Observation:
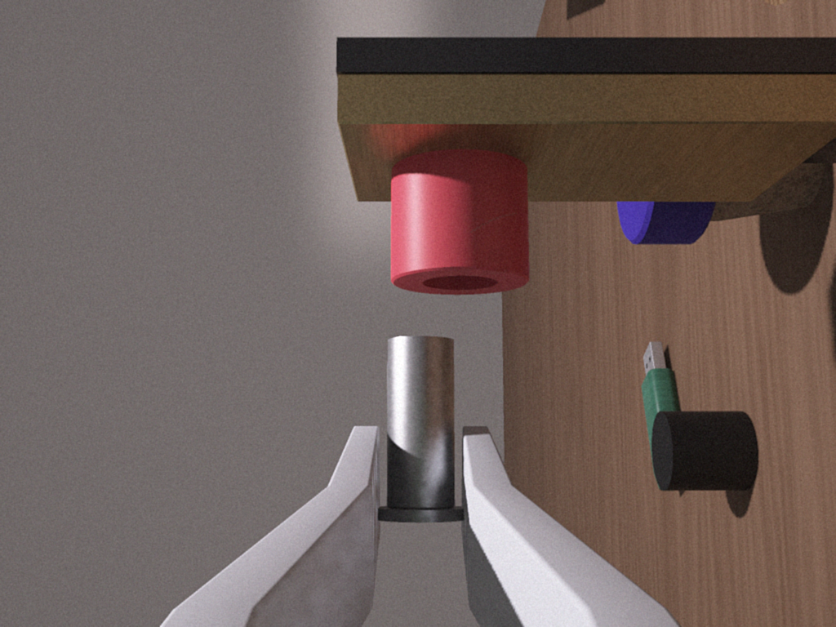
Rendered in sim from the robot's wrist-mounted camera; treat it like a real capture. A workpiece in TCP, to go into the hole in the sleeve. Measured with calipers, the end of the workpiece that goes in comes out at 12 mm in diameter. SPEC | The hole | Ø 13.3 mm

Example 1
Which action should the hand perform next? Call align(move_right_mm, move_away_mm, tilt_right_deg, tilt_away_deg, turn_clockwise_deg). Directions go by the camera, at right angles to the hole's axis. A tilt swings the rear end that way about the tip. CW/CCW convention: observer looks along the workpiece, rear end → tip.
align(7.0, -5.8, 0, 0, 0)
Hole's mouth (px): (460, 283)
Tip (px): (420, 340)
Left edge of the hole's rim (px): (422, 283)
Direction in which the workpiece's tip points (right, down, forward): [0.00, -0.99, 0.16]
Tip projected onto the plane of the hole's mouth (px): (420, 289)
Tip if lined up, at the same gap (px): (460, 335)
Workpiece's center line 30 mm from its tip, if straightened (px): (420, 509)
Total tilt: 0°
